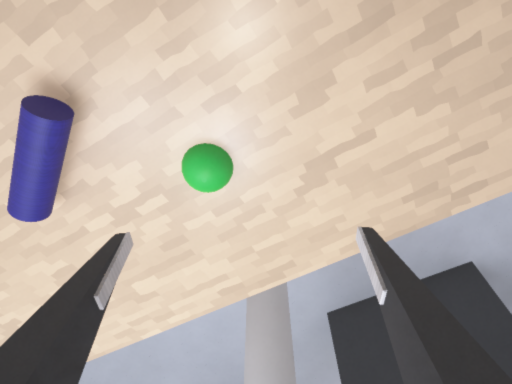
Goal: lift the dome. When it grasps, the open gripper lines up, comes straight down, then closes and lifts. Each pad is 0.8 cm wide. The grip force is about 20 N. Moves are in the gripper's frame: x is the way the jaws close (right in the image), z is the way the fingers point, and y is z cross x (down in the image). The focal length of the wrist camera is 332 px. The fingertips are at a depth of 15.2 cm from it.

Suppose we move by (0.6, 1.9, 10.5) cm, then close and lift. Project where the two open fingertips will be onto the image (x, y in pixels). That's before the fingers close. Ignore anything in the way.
(190, 164) and (326, 161)

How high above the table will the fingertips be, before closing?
1.2 cm

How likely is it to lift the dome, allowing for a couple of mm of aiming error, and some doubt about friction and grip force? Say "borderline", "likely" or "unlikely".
unlikely

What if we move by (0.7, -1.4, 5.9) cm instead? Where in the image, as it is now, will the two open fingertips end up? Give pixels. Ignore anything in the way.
(169, 153) and (345, 147)

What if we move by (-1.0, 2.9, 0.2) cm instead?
(127, 278) and (328, 273)

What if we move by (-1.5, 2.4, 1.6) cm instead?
(125, 253) and (315, 248)

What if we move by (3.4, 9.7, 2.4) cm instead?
(226, 321) and (379, 318)
